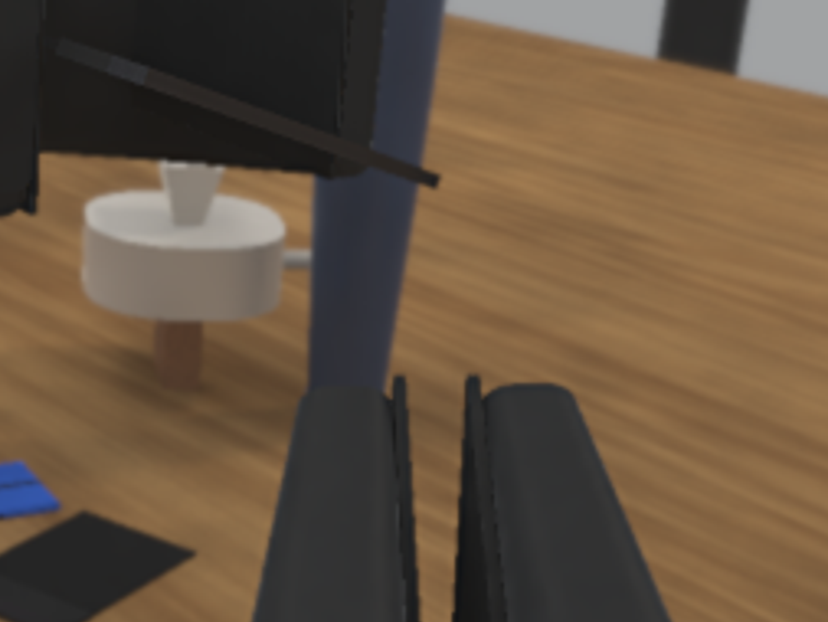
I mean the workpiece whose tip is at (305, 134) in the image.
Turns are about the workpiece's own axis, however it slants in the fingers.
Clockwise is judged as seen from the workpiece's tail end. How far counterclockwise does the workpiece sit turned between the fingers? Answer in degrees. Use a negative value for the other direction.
19
